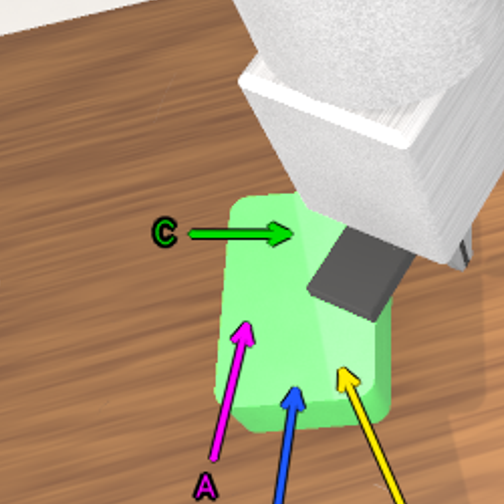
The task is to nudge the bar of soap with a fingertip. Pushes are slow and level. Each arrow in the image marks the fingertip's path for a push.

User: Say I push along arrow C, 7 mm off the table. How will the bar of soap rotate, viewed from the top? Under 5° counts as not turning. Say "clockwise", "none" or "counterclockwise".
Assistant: clockwise
